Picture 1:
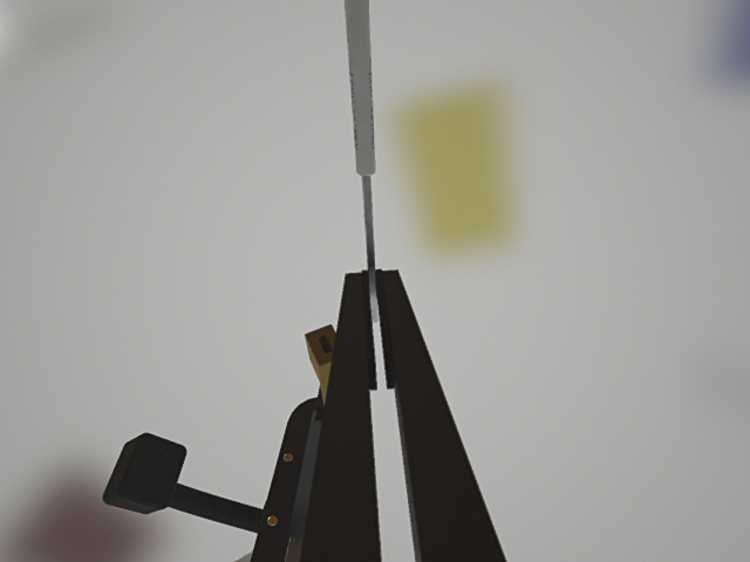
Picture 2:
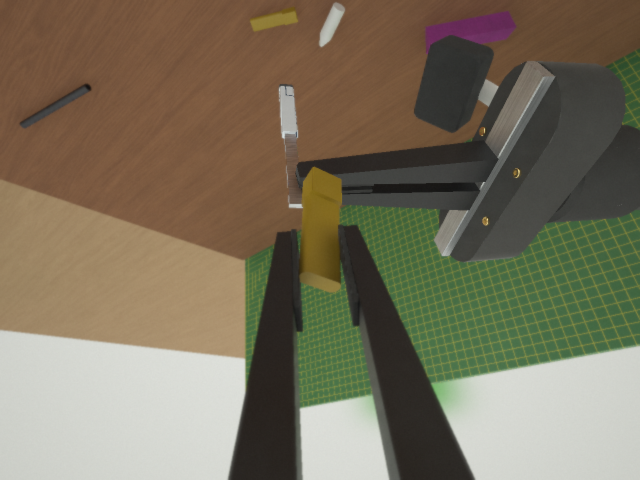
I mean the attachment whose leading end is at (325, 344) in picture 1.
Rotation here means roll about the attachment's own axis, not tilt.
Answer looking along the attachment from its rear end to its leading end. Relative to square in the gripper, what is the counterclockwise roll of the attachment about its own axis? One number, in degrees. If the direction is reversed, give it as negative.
-32

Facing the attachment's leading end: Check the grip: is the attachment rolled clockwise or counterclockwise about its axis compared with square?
Counterclockwise

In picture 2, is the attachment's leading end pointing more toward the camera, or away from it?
Away

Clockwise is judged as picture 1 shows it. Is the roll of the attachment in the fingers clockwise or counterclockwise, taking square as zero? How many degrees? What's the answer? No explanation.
32 deg counterclockwise
